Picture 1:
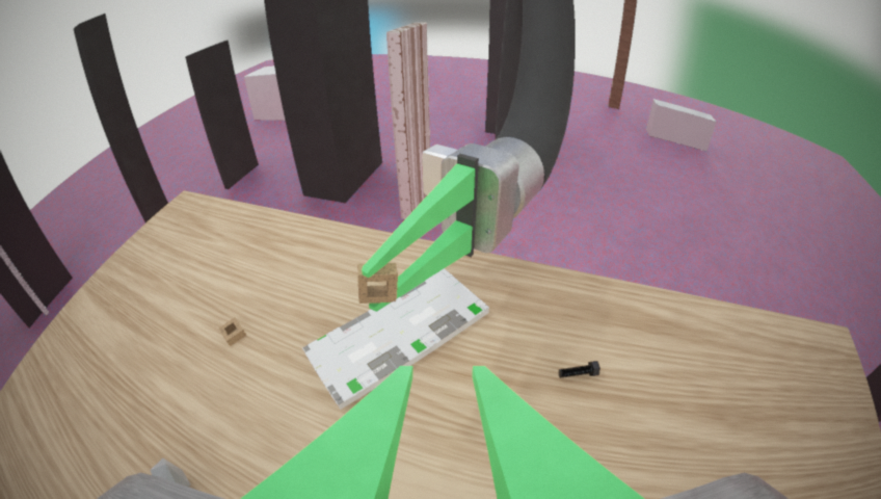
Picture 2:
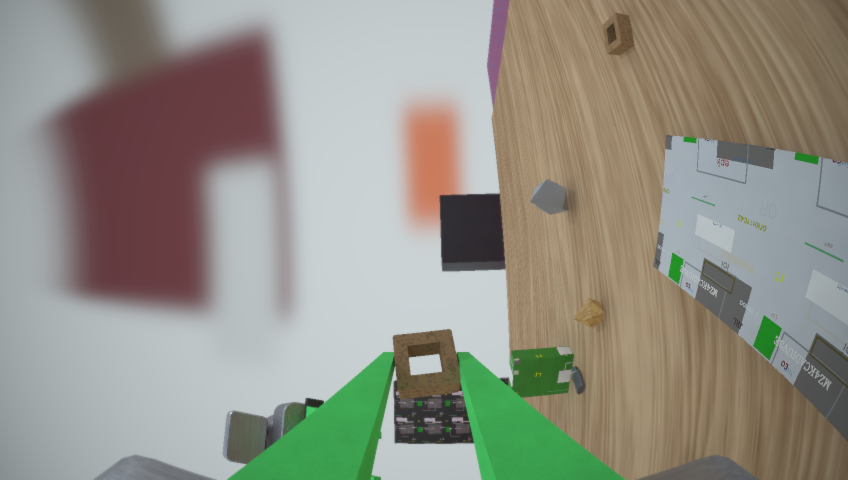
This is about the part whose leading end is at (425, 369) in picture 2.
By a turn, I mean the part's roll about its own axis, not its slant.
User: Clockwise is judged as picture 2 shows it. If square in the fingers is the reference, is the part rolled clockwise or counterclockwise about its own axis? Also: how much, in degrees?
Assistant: counterclockwise, 7°

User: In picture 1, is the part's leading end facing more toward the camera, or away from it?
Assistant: toward

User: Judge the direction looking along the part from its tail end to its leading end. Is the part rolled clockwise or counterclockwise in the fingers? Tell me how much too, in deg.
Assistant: counterclockwise, 7°

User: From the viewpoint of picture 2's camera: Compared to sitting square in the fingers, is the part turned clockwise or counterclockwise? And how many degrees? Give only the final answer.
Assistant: counterclockwise, 7°
